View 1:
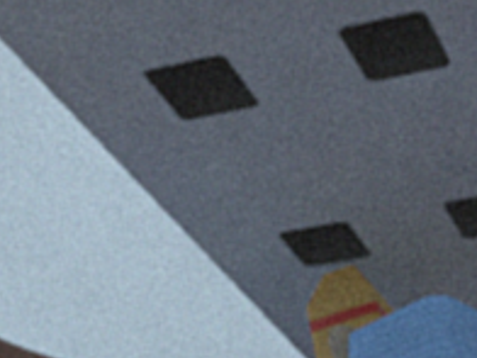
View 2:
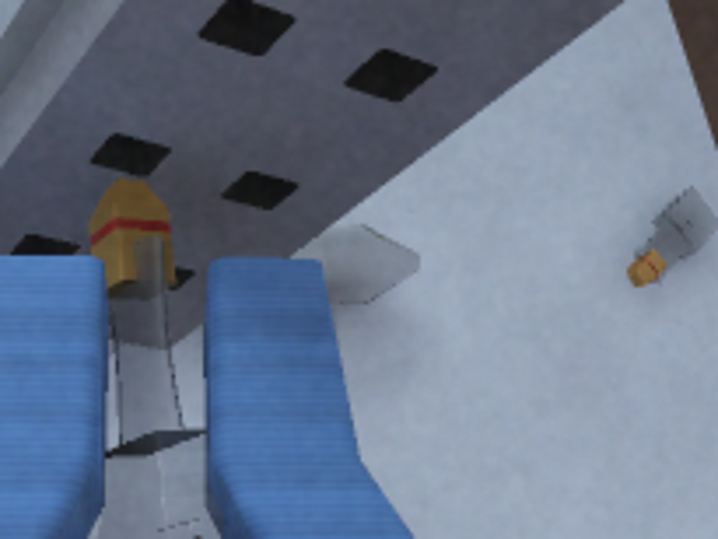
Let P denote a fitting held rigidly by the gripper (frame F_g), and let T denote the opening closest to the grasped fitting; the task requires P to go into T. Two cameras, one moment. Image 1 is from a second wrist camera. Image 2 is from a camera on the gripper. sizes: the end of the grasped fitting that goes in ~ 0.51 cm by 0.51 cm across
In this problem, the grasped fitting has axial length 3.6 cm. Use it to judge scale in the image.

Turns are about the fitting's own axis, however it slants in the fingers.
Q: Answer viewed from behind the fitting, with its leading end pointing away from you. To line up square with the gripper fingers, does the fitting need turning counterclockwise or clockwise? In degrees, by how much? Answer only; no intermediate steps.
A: 27° counterclockwise
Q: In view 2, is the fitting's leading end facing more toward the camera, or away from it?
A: Away
